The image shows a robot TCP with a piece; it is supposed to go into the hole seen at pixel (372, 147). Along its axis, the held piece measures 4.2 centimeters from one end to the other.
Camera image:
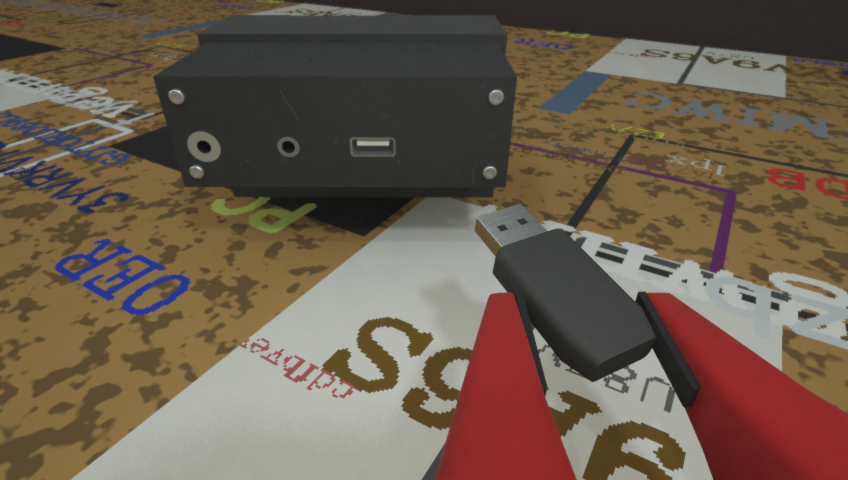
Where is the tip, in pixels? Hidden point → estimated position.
(497, 216)
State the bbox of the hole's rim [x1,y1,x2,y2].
[351, 139, 393, 154]
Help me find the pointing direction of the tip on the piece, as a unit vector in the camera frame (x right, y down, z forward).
[-0.44, -0.63, 0.64]
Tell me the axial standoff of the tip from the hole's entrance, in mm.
42.1
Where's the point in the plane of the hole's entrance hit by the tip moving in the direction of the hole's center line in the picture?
(480, 145)
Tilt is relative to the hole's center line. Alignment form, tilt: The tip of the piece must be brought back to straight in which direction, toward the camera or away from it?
The tip must be brought back 12° away from the camera.
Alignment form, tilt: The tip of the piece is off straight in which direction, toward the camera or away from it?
The tip is off straight by 12° toward the camera.
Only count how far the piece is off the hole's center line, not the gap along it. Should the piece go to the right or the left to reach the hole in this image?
The left
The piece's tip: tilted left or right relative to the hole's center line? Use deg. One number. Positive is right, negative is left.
-26
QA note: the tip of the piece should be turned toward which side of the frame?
Right
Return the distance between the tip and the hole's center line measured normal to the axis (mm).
32.3
